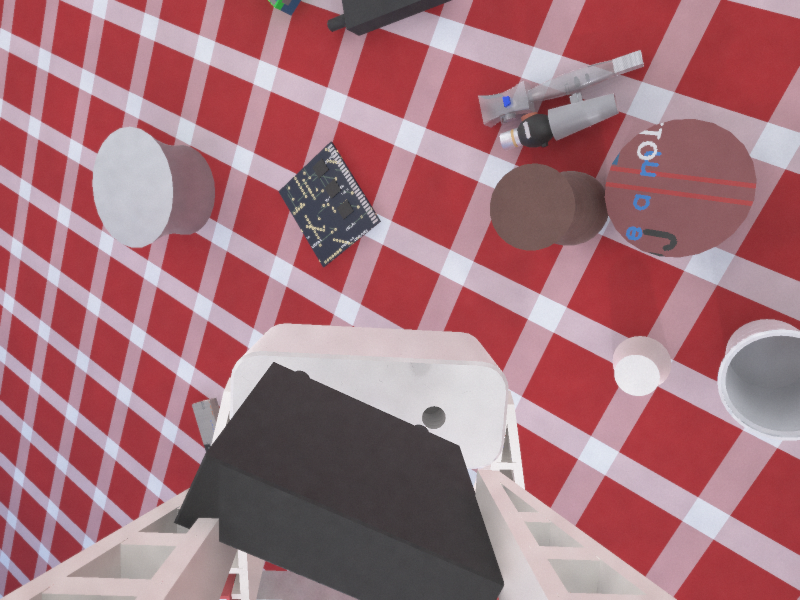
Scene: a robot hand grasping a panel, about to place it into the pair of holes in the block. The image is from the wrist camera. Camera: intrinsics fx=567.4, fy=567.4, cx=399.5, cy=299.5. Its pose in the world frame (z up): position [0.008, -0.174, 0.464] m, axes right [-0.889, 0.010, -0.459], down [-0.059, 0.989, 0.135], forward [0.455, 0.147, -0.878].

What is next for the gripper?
Turn the panel 23 degrees counterclockwise, as seen from its back end. Shift the panel 3.8 mm right and 5.0 mm farther from the camera. Then guide it straight in.
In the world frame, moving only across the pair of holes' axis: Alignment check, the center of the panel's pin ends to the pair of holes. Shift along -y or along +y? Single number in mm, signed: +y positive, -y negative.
5.3
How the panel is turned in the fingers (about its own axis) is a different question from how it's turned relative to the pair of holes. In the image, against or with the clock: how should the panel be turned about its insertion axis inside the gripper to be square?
against the clock
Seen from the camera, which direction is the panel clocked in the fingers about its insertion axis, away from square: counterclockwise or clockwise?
clockwise
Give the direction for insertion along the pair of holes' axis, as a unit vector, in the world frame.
[0.49, 0.00, -0.87]
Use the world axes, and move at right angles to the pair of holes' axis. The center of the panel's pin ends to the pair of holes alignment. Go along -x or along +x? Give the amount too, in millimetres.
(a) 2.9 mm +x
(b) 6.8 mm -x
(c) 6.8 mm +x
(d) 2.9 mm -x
d
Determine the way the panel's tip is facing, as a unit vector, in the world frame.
[0.49, 0.00, -0.87]
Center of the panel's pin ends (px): (359, 407)
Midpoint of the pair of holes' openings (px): (372, 415)
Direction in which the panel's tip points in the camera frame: [-0.03, -0.15, 0.99]
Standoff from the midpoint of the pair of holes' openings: 9.0 mm
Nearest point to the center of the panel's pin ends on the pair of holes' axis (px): (372, 426)
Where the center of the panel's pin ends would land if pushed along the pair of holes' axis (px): (360, 397)
